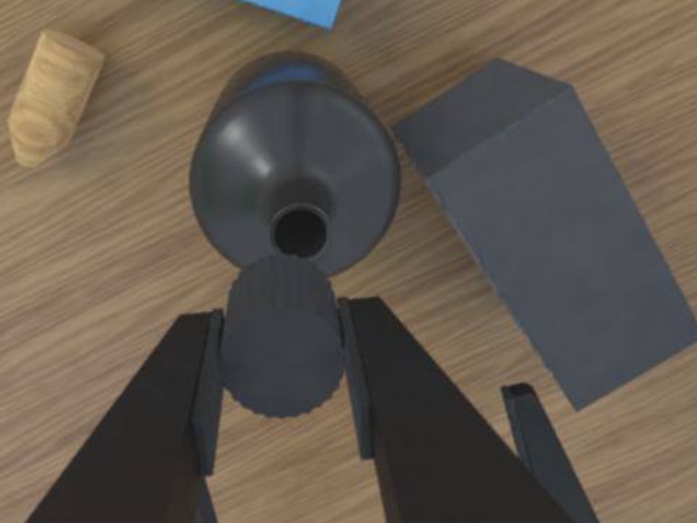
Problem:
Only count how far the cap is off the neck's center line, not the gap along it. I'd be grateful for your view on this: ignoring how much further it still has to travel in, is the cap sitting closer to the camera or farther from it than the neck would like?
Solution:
farther
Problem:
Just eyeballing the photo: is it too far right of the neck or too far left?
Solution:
It's too far left.
